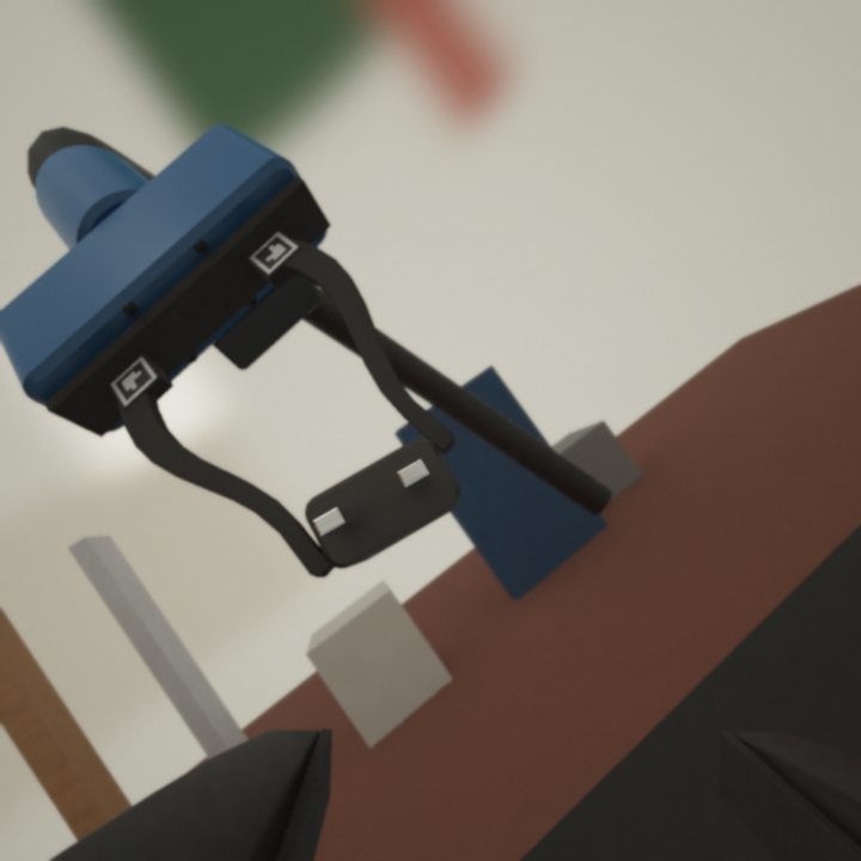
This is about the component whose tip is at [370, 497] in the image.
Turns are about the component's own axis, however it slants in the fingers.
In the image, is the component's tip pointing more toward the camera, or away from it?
toward
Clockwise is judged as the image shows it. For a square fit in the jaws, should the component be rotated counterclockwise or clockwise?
counterclockwise
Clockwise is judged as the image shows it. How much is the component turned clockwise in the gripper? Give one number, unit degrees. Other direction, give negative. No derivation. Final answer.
+16
